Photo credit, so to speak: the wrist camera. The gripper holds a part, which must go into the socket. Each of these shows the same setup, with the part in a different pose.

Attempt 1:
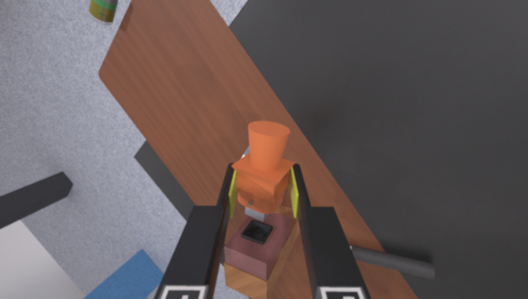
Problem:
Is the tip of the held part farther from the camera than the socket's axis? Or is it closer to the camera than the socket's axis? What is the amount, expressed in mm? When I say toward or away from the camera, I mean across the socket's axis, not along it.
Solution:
6.7 mm closer

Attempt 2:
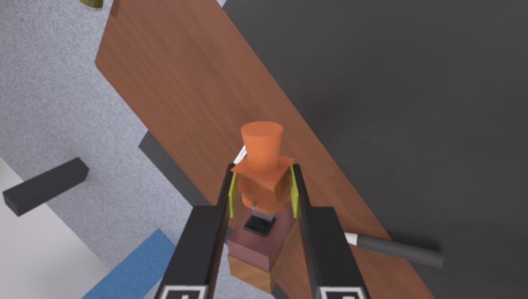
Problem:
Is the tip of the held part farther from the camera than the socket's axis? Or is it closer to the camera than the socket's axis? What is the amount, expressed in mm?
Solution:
5.9 mm closer
